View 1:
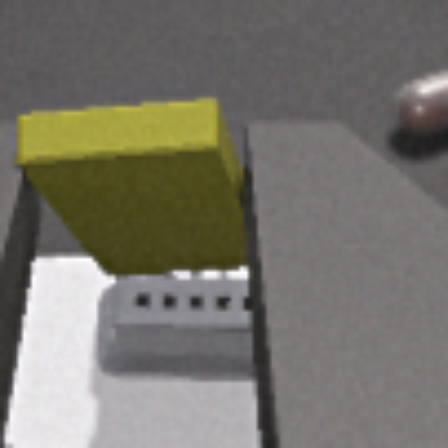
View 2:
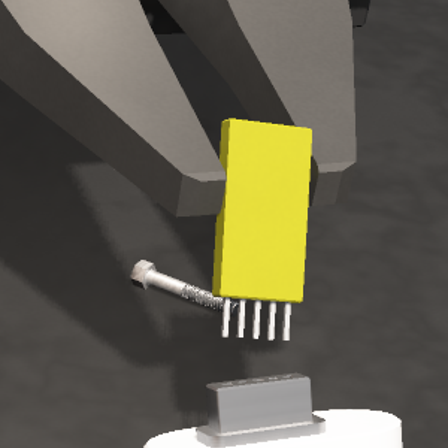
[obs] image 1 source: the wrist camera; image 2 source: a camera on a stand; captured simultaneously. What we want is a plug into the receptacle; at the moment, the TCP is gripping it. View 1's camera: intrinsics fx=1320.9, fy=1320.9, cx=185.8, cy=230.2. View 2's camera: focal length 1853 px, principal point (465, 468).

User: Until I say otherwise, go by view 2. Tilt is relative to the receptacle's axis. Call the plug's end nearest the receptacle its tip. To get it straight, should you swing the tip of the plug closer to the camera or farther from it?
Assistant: farther

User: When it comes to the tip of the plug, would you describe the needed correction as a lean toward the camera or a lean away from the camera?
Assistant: Away

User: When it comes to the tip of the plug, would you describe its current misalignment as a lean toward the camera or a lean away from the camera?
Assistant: Toward

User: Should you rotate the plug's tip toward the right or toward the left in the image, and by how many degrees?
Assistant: Toward the right, 7°
